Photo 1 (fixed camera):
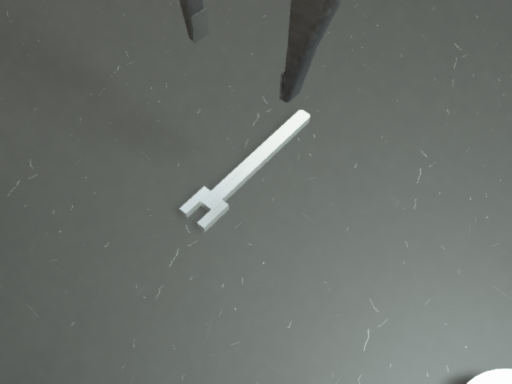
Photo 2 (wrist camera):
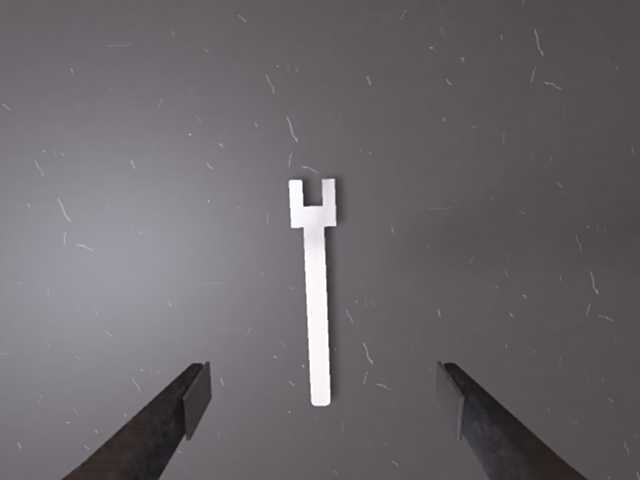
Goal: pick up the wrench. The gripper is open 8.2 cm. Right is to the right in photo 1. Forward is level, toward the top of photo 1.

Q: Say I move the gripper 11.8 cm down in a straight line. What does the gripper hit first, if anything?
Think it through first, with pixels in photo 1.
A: Path of the gripper's tip: (242, 65) to (244, 163)
Height above the table: 12.5 cm to 0.7 cm
Nothing is in the way.
Answer: Nothing
